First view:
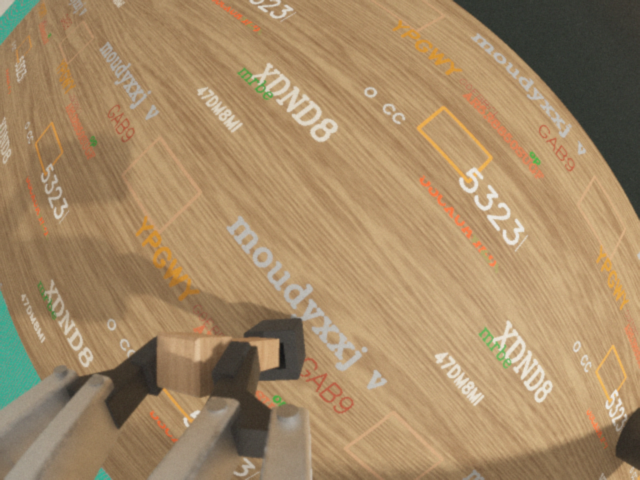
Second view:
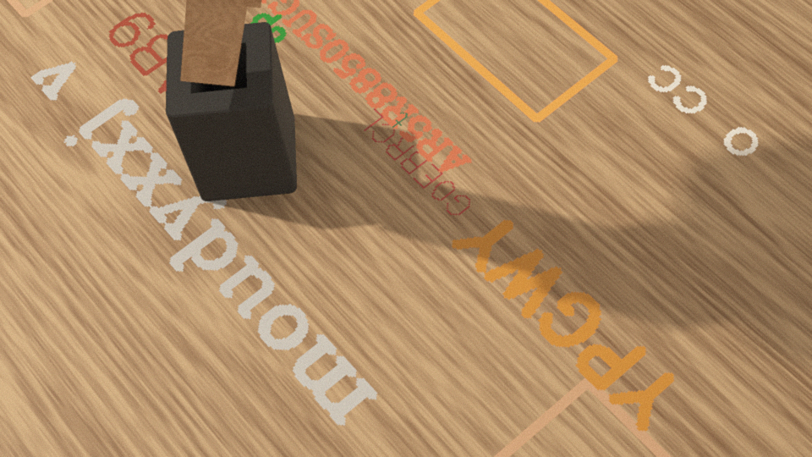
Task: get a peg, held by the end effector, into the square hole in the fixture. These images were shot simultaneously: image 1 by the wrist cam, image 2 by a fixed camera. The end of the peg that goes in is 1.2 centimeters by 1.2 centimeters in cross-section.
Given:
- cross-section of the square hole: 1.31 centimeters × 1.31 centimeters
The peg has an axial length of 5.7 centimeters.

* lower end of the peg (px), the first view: (266, 351)
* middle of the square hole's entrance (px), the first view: (271, 356)
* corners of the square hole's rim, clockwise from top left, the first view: (256, 343), (283, 342), (286, 369), (259, 369)
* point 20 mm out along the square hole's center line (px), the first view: (262, 369)
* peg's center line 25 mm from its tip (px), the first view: (235, 356)
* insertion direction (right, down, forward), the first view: [0.03, 0.11, 0.99]
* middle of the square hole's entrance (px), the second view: (218, 67)
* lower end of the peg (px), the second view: (209, 59)
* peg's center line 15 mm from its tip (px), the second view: (212, 27)
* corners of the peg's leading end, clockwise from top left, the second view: (184, 33), (237, 38), (234, 86), (180, 80)
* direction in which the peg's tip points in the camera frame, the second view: [-0.19, 0.33, 0.92]
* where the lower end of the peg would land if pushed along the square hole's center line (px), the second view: (217, 85)
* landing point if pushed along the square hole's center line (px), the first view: (270, 346)

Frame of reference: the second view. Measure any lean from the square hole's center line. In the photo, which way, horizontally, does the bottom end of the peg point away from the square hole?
Left

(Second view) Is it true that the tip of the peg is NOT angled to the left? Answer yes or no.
no

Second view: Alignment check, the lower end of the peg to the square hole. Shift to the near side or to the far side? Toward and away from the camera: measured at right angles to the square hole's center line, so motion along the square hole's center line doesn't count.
far side

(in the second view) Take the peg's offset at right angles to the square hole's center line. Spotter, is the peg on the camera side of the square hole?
Yes

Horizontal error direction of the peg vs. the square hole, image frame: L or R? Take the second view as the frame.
L

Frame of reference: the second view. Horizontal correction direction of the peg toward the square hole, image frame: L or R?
R

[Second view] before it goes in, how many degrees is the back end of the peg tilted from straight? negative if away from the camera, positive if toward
+14°

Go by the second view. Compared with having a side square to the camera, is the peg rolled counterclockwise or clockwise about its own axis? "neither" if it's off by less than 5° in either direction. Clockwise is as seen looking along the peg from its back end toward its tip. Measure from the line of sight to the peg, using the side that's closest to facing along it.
neither

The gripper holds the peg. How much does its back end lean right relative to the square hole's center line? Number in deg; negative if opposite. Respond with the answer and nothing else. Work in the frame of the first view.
-15

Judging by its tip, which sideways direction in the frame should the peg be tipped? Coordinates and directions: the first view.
Left
